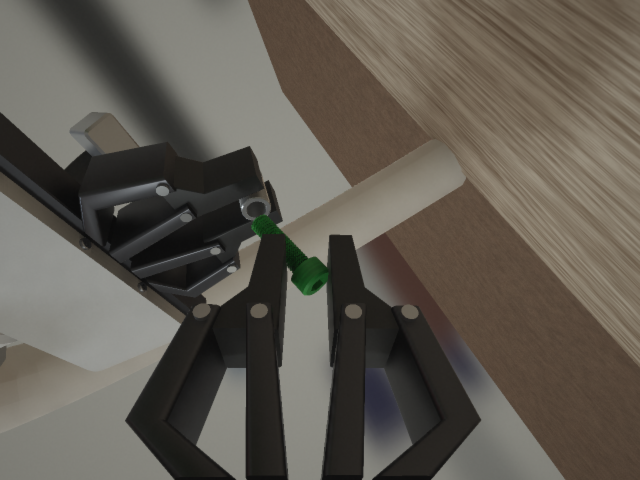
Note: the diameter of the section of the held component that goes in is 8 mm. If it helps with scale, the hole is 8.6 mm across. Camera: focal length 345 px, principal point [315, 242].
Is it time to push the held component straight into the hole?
Not yet. Swing the held component's tail end 25 degrees left and 12 degrees to the near side, pivoting on its tip. Shift the held component 4.6 mm to the far side. Then guide it straight in.
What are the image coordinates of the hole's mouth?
[256, 209]
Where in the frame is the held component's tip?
[259, 222]
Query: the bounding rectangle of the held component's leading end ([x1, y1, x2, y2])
[251, 214, 267, 229]
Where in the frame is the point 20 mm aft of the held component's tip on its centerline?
[291, 256]
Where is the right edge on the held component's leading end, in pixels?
[267, 217]
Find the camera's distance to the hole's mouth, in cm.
14.9 cm
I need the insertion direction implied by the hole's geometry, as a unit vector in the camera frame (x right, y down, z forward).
[-0.26, -0.68, 0.68]
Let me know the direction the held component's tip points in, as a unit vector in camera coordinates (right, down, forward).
[-0.65, -0.64, 0.40]
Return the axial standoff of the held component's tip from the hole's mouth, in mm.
13.5
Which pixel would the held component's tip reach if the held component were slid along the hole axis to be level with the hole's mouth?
[254, 201]
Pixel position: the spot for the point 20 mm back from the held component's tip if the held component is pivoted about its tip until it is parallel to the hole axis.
[268, 259]
